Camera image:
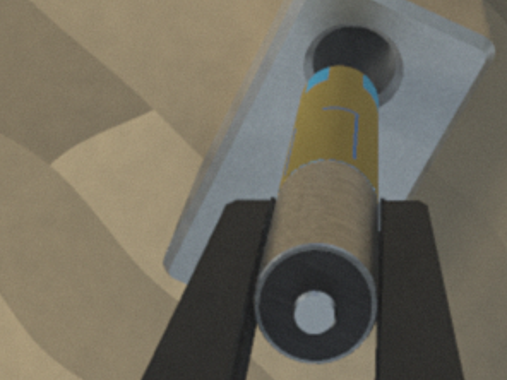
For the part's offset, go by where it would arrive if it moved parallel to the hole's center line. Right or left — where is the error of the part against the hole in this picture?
Left
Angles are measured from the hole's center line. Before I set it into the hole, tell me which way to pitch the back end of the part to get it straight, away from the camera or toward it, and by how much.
Away from the camera by 10°
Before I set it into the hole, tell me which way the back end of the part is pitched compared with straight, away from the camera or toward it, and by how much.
Toward the camera by 10°
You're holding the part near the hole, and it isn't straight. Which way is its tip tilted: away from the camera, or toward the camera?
away
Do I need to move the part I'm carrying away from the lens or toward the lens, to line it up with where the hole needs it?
I need to move it toward the lens.
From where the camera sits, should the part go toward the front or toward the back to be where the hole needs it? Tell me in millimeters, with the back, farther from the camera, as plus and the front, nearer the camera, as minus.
-0.7 mm
